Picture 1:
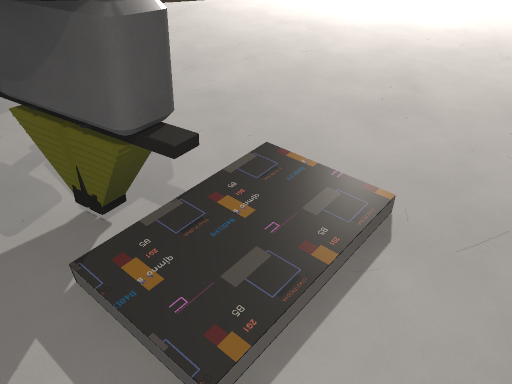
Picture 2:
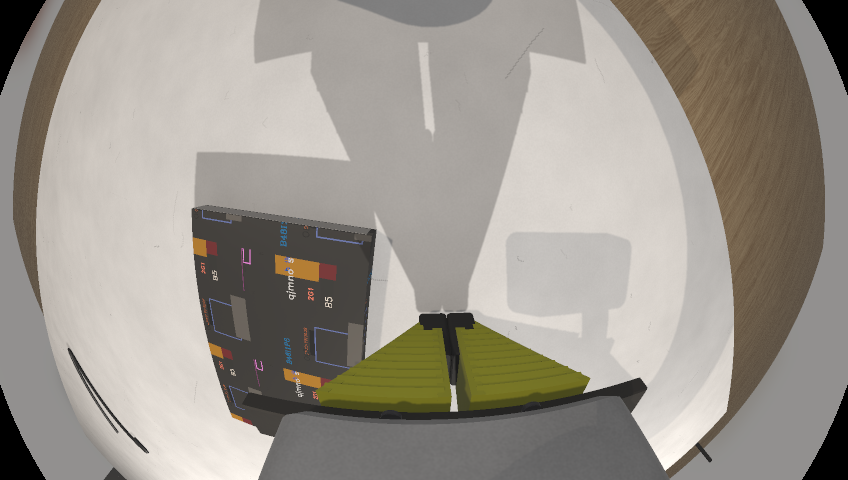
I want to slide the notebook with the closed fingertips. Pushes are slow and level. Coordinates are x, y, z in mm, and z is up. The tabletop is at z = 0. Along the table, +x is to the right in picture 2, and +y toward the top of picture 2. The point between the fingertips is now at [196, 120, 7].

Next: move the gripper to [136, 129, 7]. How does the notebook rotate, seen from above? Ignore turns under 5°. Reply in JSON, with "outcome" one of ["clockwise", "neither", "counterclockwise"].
{"outcome": "counterclockwise"}
